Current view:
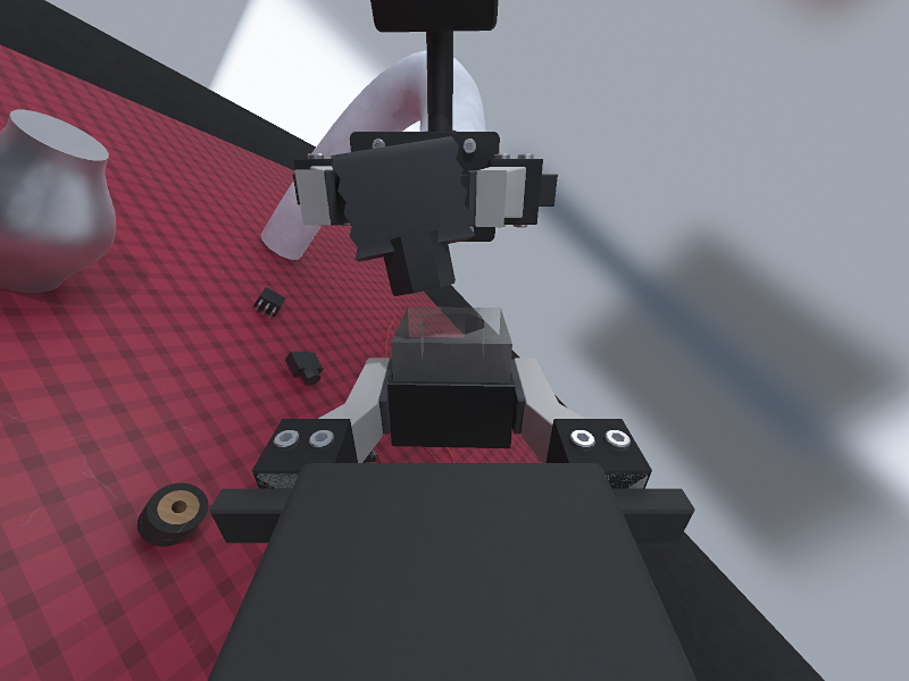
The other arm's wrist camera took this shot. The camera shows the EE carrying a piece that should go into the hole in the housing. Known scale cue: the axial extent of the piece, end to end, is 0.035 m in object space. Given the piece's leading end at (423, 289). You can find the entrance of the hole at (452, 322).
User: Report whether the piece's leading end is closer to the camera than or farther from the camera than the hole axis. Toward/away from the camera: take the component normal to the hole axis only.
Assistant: closer

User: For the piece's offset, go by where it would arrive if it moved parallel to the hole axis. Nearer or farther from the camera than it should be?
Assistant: nearer

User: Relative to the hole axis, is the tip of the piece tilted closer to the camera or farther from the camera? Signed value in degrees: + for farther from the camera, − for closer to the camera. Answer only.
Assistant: -12

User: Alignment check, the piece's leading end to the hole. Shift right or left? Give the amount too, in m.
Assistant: 0.009 m right

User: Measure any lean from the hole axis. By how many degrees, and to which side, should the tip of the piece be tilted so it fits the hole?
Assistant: 11° to the left

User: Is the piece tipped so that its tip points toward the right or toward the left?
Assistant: Its tip points toward the right.
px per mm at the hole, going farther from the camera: 1.1
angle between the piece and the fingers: 77°
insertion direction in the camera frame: [0.00, 0.92, 0.38]
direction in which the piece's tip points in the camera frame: [0.20, 0.96, 0.19]
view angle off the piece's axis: 88°
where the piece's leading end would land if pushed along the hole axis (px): (424, 335)
